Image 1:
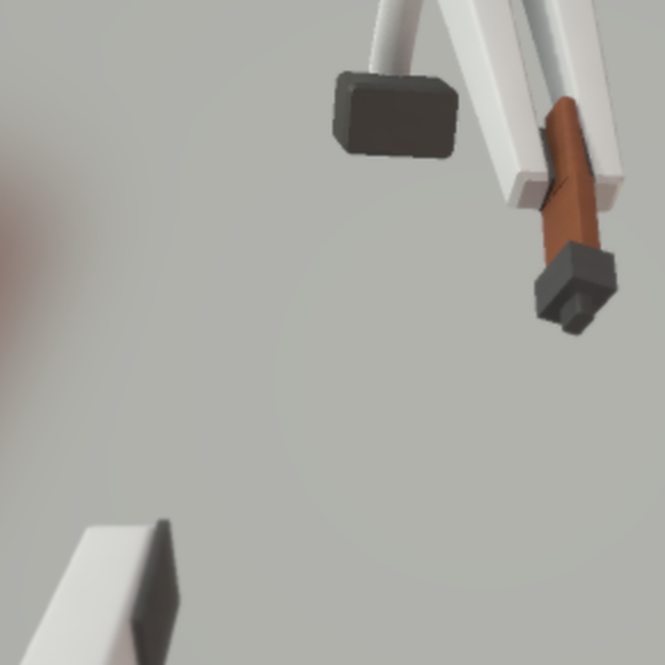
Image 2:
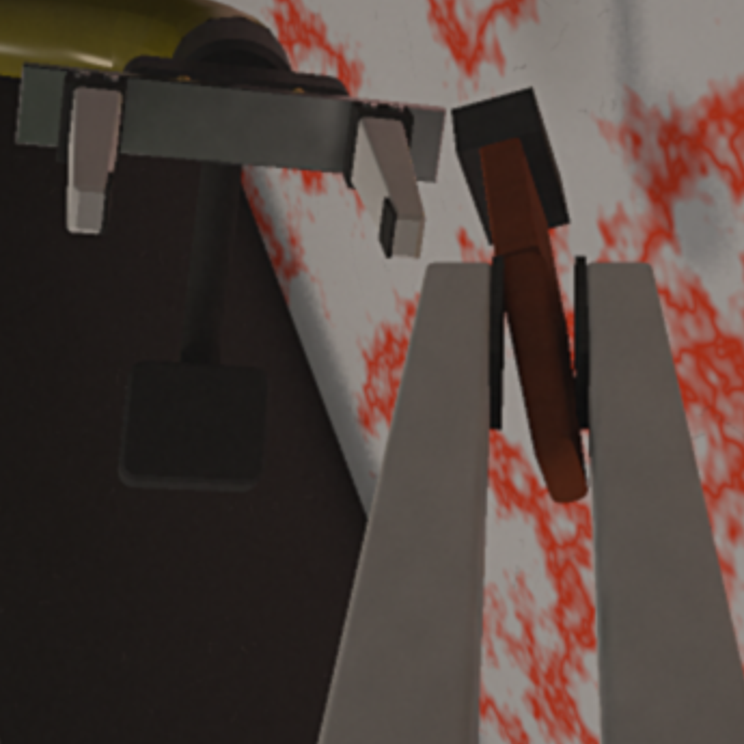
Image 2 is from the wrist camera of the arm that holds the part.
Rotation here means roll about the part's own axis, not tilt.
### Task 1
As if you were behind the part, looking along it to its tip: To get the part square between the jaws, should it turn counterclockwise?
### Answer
No
